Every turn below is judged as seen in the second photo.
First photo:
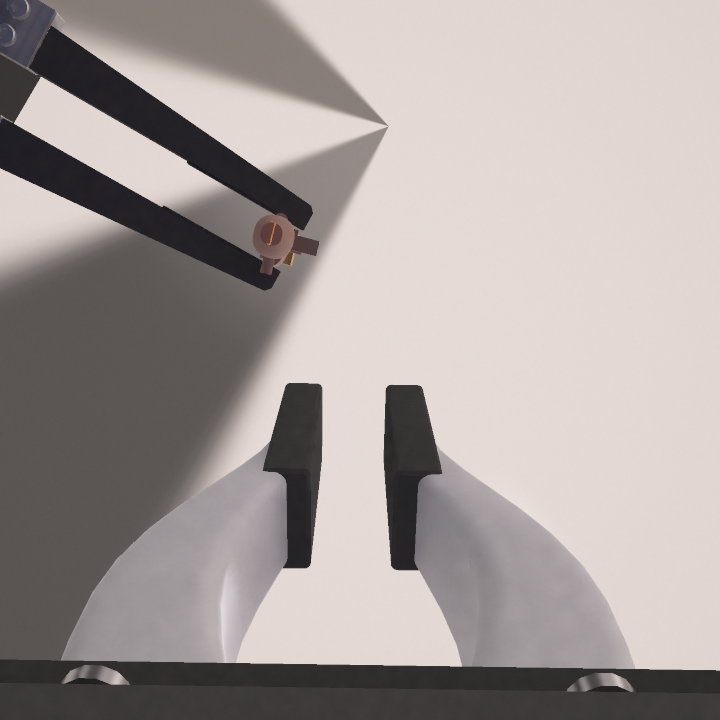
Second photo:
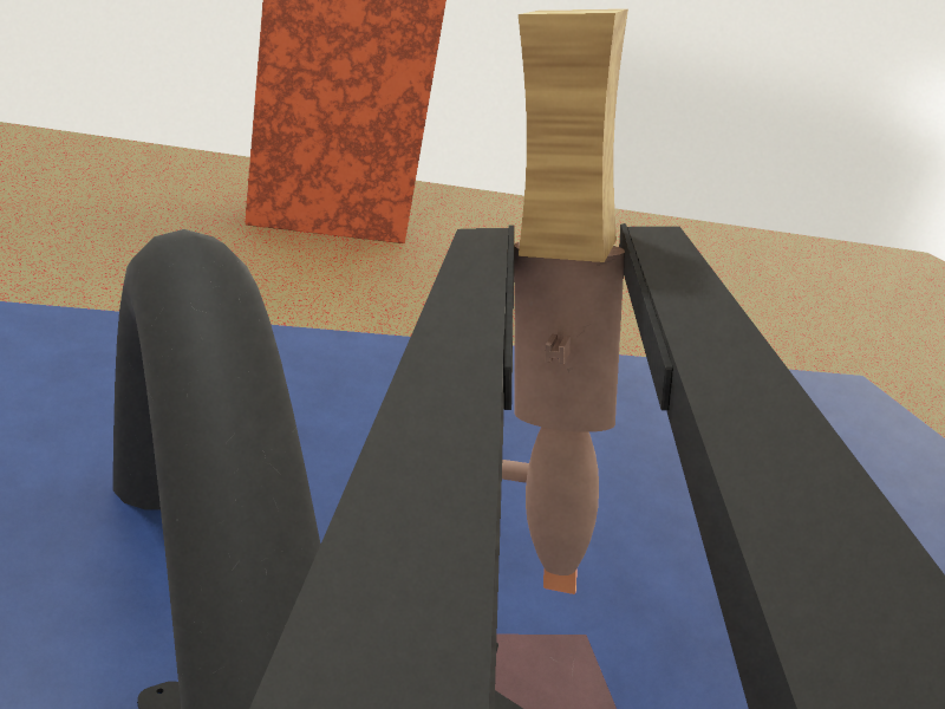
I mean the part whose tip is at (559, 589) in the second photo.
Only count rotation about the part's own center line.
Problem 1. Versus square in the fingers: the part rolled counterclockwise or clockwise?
clockwise

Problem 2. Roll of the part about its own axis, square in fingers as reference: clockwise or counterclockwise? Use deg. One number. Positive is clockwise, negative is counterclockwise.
15
